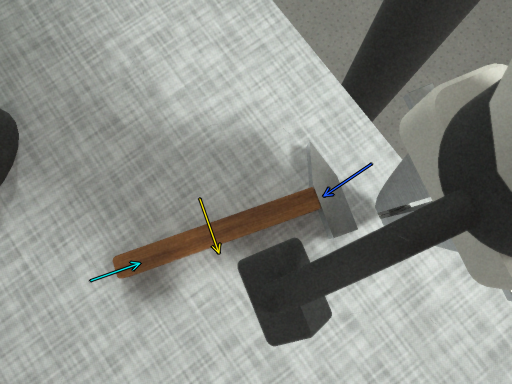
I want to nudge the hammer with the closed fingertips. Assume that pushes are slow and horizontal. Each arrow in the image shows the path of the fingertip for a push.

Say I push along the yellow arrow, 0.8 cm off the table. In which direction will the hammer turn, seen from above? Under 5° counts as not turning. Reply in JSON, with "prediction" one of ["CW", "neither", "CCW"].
{"prediction": "CCW"}
